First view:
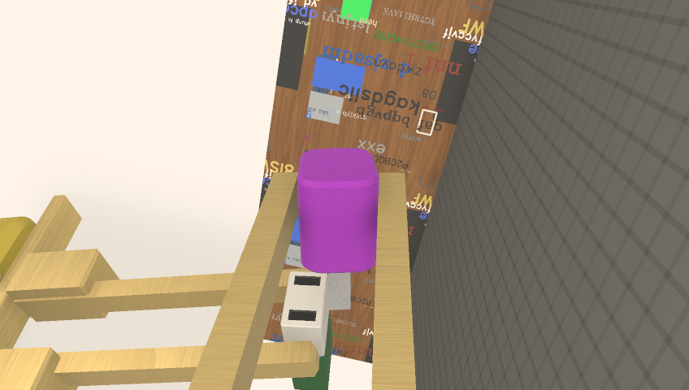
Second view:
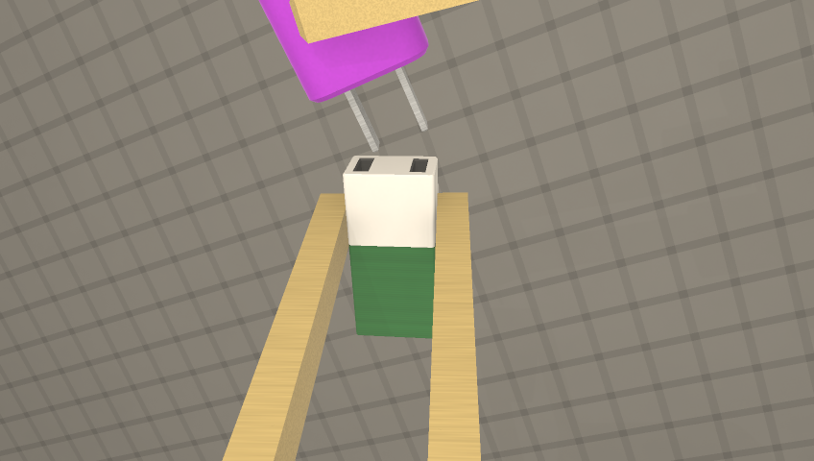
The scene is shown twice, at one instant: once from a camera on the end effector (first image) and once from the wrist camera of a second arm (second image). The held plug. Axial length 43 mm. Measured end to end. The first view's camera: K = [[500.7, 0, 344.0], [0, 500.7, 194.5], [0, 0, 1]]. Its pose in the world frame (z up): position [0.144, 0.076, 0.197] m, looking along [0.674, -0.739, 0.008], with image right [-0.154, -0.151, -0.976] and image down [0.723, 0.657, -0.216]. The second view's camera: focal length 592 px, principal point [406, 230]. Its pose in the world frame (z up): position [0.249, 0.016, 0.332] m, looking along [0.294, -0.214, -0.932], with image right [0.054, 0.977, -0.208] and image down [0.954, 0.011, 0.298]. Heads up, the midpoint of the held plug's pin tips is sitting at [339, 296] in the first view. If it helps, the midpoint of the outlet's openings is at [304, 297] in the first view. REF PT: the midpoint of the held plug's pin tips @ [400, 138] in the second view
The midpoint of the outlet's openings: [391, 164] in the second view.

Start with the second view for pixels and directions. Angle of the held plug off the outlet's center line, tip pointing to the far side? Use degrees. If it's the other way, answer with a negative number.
-2
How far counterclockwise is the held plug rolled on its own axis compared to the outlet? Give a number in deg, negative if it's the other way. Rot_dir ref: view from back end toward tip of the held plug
7
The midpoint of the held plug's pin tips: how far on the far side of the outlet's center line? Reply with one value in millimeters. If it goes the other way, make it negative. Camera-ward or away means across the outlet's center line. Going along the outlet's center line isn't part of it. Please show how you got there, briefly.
The second view: tip at [400, 138], outlet at [391, 164]
The first view: tip at [339, 296], outlet at [304, 297]
Let g be the gap along the axis, d the offset away from the second view's camera, and s the offset to the right in the second view
s ≈ 2.5 mm
In the second view it looks 6.3 mm out along the axis: 0.93 g + 0.36 d = 6.3
In the first view it looks 10.3 mm across the axis (right is positive): 1.0 d - 0.09 s = 10.3
Solving: g = 2.7 mm, d = 10.5 mm
Answer: 10.5
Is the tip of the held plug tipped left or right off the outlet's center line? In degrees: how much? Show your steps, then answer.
Tip at [400, 138]
20 mm back along its center line: [365, 60]
If it were straight, that would be at [397, 52]
The difference has a component of 32.8 px left
At about 4.41 px/mm, that's 32.8 / 4.41 = 7.4 mm
Its back end leans asin(7.4 / 20) = 22° that way, so its tip points right
Answer: Right, 22°
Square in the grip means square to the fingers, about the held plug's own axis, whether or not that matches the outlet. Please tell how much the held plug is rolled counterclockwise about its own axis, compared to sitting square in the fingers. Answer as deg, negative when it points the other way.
7
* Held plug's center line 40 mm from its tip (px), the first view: [337, 173]
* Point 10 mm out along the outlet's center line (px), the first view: [302, 278]
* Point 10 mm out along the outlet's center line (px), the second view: [389, 122]
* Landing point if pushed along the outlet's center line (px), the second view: [401, 148]
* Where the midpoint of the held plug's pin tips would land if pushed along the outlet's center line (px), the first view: [339, 301]
